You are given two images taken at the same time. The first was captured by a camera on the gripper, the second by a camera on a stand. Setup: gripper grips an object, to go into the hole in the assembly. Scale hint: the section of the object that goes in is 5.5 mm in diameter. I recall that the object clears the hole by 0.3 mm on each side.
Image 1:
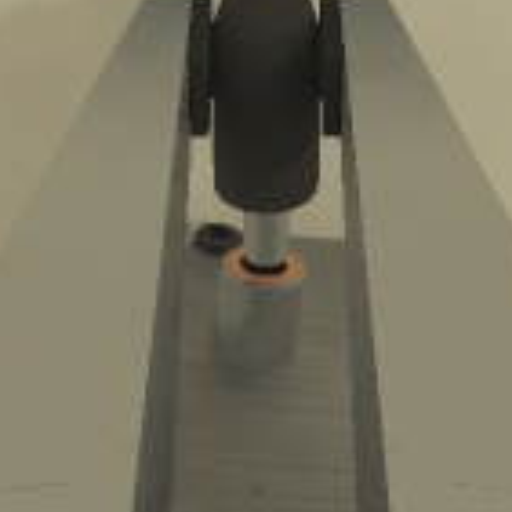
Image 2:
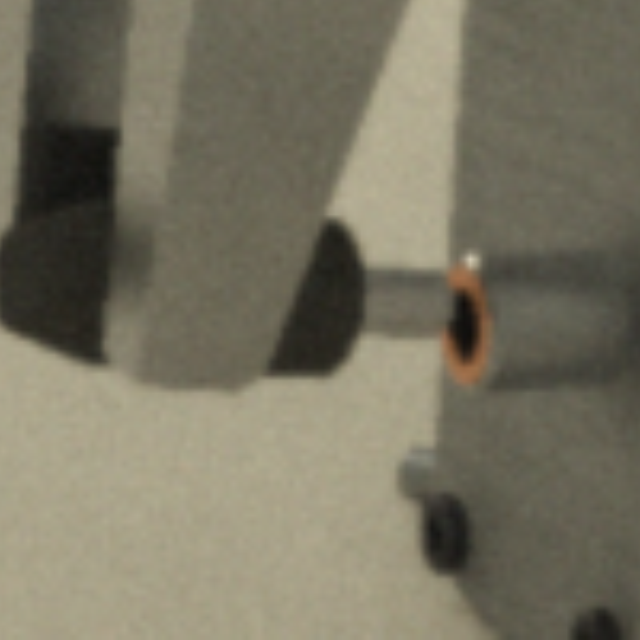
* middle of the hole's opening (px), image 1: [263, 264]
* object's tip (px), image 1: [266, 257]
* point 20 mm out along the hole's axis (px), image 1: [281, 116]
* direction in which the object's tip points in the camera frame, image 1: [0.00, 0.85, 0.52]
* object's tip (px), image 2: [442, 305]
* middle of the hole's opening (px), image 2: [464, 325]
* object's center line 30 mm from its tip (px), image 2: [111, 283]
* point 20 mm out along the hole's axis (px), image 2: [231, 341]
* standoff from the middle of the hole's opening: 2.0 mm
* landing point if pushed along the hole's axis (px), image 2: [465, 303]
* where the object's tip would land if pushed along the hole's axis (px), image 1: [264, 271]
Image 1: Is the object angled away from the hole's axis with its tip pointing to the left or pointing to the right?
right
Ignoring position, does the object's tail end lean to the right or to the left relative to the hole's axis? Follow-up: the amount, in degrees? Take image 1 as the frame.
left, 5.7 deg
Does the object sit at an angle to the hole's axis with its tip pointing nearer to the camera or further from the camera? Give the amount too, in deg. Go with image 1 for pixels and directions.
further, 8.8 deg
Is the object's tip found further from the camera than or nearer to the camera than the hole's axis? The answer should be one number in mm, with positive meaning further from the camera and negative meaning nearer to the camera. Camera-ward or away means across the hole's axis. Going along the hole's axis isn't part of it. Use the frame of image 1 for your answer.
-1.7
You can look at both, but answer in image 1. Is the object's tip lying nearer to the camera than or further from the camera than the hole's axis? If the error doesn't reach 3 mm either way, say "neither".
neither
